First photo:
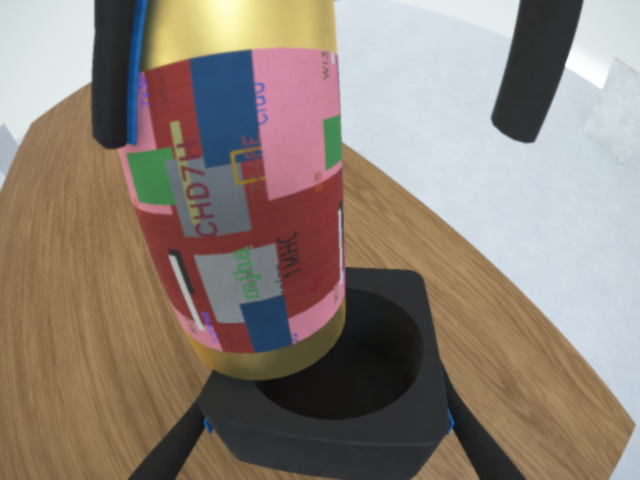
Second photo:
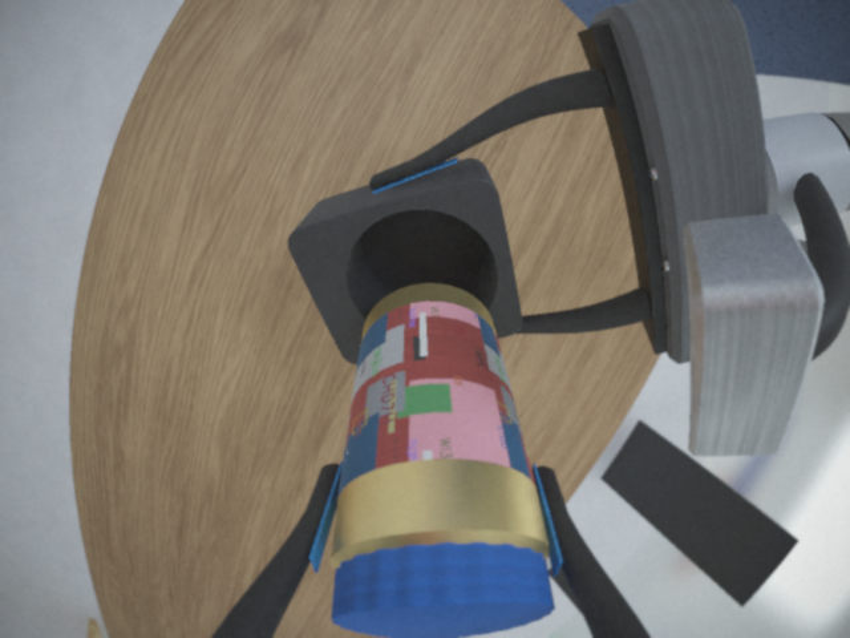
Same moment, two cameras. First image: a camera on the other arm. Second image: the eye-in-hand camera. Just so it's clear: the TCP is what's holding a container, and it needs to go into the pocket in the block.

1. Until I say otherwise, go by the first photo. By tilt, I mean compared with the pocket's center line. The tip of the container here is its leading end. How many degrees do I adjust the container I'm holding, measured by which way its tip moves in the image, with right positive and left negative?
-2°
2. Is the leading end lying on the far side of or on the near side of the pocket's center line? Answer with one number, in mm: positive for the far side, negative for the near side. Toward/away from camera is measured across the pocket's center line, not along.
9.8
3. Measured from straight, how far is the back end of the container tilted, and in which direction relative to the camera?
3°, toward the camera
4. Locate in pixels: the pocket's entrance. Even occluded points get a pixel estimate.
(334, 340)
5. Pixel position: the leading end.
(266, 317)
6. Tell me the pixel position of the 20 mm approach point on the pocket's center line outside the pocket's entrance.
(333, 288)
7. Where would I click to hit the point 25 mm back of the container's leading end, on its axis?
(251, 252)
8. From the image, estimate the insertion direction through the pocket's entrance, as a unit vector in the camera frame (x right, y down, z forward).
[0.04, 0.90, 0.44]
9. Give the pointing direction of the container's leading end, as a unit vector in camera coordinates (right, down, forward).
[0.06, 0.87, 0.49]
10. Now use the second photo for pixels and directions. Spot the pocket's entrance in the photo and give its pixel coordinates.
(421, 282)
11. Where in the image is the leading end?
(428, 337)
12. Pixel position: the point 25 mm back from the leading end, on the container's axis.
(431, 383)
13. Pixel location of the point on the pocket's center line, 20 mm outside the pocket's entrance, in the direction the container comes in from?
(418, 313)
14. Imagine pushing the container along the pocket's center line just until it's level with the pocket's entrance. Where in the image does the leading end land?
(429, 331)
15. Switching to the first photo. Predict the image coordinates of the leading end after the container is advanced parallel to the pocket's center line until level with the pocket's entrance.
(267, 325)
